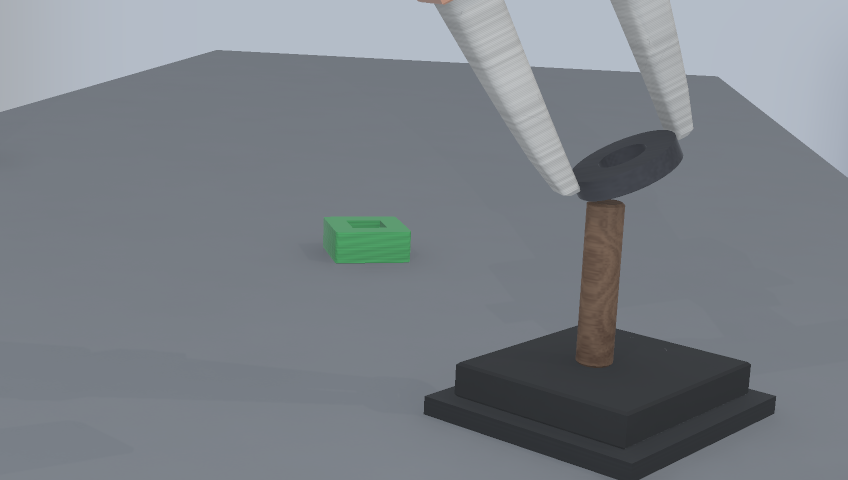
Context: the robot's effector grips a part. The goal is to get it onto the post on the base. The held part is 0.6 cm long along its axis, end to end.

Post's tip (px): (606, 201)
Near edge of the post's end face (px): (605, 204)
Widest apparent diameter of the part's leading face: 113 px
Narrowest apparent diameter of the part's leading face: 33 px
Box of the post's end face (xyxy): [589, 198, 622, 204]
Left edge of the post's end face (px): (589, 200)
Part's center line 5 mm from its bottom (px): (623, 159)
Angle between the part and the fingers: 0.0 degrees
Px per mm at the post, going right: 3.4
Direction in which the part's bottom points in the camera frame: [0.40, 0.87, 0.28]
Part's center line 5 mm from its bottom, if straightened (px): (631, 158)
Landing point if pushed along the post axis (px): (627, 204)
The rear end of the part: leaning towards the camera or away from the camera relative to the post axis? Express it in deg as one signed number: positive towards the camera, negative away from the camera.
10.0
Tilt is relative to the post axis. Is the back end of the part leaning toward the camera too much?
Yes
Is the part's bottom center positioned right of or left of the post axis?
Right
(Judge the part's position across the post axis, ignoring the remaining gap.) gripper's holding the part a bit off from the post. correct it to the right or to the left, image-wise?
to the left
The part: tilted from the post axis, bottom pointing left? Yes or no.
No
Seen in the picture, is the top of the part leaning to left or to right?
left
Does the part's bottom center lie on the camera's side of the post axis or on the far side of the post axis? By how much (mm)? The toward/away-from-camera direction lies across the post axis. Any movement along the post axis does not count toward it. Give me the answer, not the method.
2.7 mm to the camera's side
